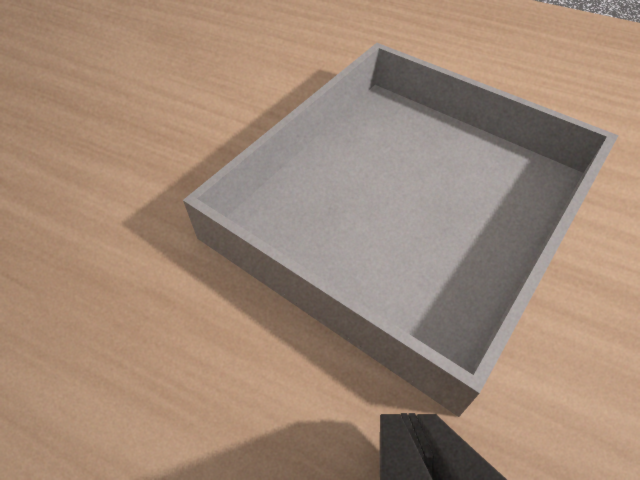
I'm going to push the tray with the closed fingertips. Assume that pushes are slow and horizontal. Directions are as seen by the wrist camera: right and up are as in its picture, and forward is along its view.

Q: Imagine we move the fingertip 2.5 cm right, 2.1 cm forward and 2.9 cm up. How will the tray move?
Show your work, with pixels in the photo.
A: The push goes from (407, 437) to (464, 330).
In the photo, it goes mostly up.
The center of mass is at (406, 195). Projected to the push's height, it's at (408, 184).
The push's line passes right of the center of mass.
Pushing up, right of the center of mass, turns it counterclockwise.
Answer: It slides, and turns counterclockwise by about 10° (seen from above).

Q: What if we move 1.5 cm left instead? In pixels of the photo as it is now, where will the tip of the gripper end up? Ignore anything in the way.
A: (359, 437)
